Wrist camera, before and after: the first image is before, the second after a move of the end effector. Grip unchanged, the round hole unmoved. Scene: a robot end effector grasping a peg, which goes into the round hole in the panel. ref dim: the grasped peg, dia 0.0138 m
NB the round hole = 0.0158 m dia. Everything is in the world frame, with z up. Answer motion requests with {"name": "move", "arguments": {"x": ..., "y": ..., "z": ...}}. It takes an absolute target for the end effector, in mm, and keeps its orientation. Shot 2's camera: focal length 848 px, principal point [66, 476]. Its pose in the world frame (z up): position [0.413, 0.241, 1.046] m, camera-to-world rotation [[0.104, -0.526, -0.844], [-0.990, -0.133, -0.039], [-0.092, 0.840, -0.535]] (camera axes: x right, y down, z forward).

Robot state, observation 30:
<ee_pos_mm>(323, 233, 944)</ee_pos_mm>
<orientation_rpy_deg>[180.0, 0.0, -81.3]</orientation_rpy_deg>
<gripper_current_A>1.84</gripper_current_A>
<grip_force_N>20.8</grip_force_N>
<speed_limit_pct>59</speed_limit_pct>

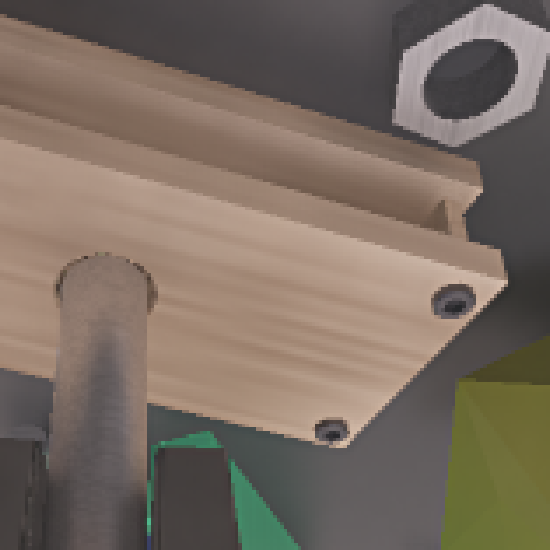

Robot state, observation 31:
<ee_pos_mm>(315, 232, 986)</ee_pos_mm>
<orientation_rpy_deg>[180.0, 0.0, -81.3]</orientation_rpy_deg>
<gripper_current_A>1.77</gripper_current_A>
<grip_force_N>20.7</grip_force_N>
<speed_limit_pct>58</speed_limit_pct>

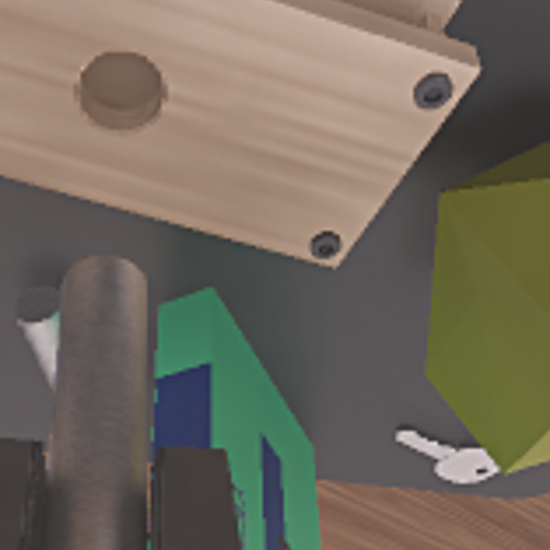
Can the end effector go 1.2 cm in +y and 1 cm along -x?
{"name": "move", "arguments": {"x": 305, "y": 244, "z": 986}}
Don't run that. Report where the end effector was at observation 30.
(323, 233, 944)
